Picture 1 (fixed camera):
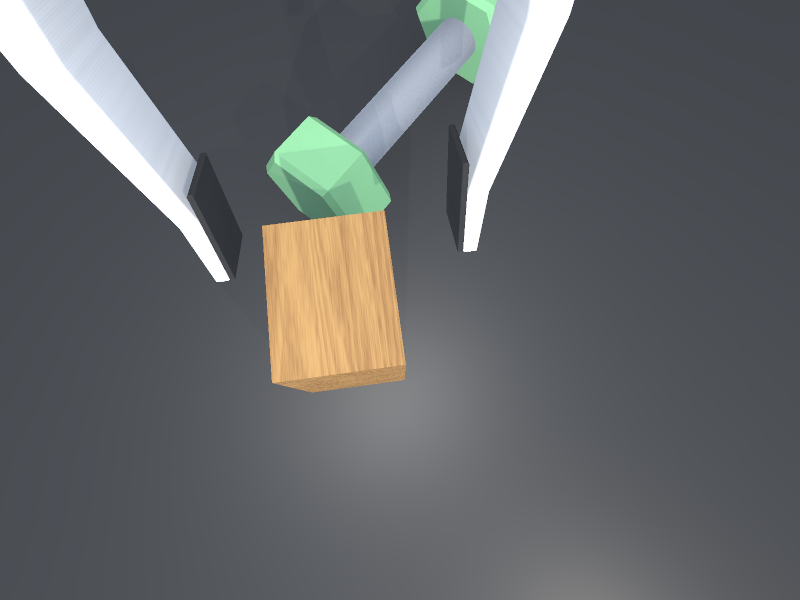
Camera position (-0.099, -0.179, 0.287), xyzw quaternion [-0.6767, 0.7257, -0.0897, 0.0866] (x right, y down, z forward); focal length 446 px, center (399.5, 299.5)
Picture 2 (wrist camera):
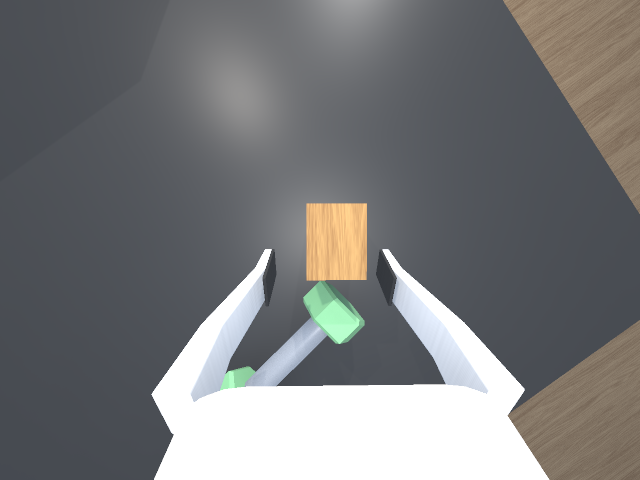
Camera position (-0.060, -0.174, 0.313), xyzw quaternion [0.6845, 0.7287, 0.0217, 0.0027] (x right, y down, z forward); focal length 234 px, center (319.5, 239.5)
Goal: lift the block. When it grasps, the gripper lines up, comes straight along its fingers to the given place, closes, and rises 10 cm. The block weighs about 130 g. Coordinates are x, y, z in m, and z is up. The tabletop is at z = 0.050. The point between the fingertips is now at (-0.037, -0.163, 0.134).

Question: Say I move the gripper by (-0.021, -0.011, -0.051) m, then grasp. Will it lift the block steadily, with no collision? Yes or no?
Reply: No

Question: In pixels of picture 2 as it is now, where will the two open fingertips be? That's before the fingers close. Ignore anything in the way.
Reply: (273, 233) and (353, 233)

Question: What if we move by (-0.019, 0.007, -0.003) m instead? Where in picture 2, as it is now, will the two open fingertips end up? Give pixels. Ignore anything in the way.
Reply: (287, 237) and (387, 237)

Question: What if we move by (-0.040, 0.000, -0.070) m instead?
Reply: (288, 215) and (362, 216)

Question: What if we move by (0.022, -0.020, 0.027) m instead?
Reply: (236, 299) and (356, 299)

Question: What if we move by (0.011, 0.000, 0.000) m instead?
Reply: (274, 276) and (376, 276)

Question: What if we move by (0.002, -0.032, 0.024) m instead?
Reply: (219, 266) and (338, 266)

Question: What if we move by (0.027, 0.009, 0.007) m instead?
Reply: (284, 299) and (389, 299)

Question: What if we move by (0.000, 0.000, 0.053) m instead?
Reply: (259, 274) and (403, 274)

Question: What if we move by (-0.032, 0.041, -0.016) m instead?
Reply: (330, 223) and (423, 224)
